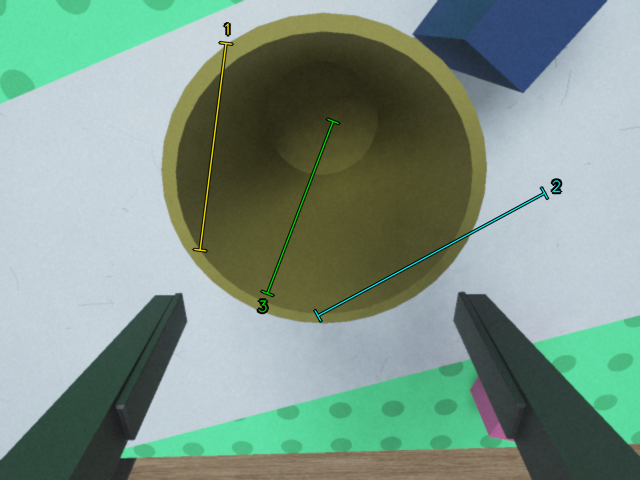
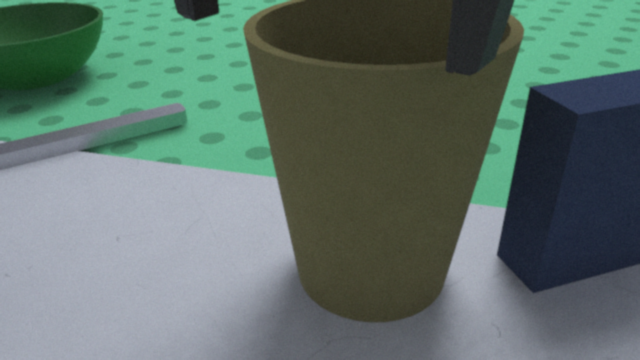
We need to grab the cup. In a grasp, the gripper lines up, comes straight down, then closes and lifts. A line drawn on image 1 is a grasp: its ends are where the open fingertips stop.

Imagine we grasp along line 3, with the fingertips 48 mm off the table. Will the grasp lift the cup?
Yes.
